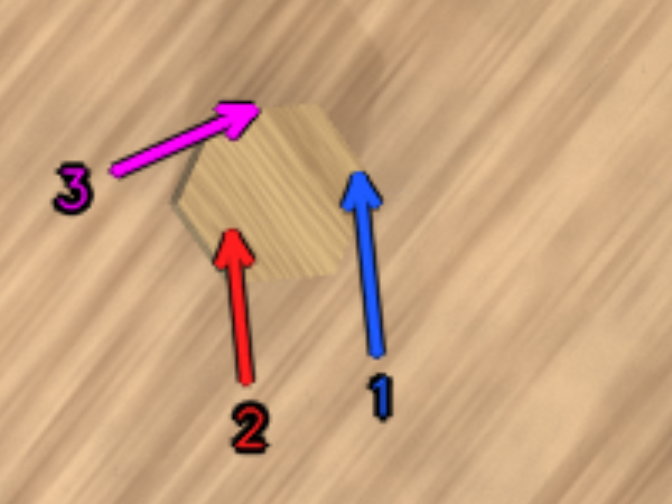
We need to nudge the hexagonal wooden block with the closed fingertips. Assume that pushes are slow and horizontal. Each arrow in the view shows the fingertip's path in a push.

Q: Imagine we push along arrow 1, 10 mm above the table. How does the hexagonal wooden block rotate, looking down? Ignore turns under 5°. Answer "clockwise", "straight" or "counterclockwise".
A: counterclockwise
